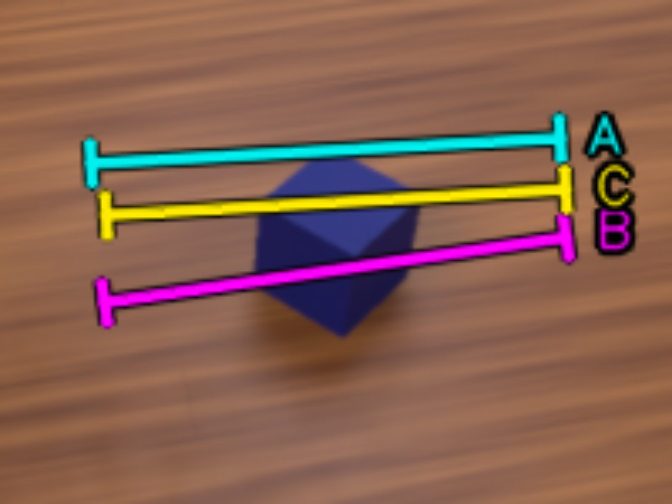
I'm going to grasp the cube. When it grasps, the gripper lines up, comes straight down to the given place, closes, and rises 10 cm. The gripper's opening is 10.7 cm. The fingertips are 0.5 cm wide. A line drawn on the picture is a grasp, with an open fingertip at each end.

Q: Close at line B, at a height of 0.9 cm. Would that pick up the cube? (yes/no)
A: yes
